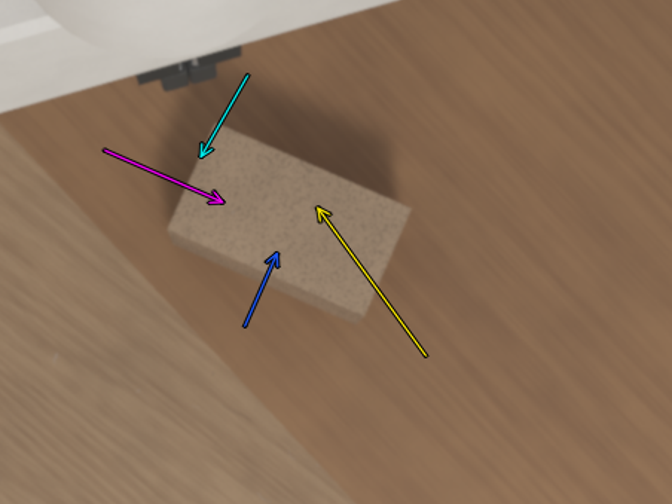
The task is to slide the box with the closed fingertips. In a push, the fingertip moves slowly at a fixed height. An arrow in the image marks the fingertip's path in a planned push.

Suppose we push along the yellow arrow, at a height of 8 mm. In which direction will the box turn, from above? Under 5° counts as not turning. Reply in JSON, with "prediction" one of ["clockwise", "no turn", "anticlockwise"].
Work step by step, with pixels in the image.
The push goes from (426, 355) to (318, 208).
In the image, it goes mostly up.
The center of mass is at (288, 227). Projected to the push's height, it's at (287, 231).
The push's line passes right of the center of mass.
Pushing up, right of the center of mass, turns it counterclockwise.
Answer: {"prediction": "anticlockwise"}
